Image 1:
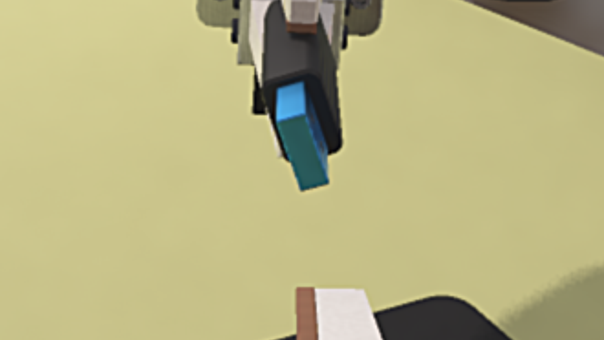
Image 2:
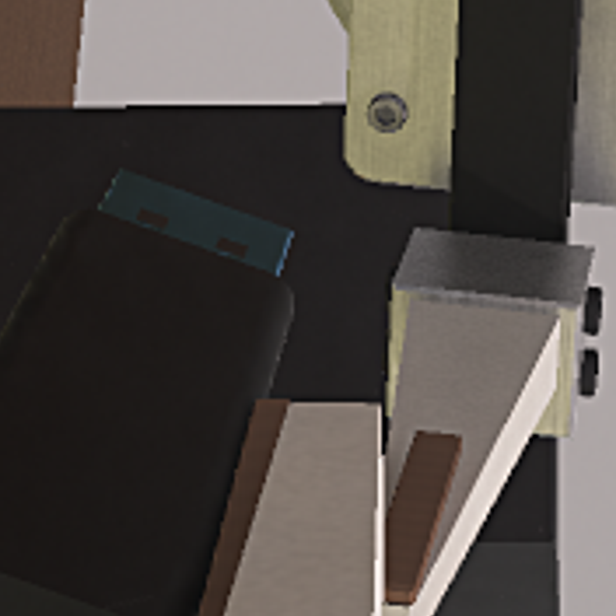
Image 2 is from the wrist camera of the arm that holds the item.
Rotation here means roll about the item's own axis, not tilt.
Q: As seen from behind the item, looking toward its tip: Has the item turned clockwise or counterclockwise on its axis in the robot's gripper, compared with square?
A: Clockwise
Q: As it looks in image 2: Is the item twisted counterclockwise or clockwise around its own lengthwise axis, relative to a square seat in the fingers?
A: Clockwise
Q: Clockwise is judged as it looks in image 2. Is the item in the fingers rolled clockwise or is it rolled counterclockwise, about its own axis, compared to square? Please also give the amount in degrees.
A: 21° clockwise
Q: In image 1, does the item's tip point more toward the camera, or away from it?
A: Toward
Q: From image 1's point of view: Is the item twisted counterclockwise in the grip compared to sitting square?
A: Yes
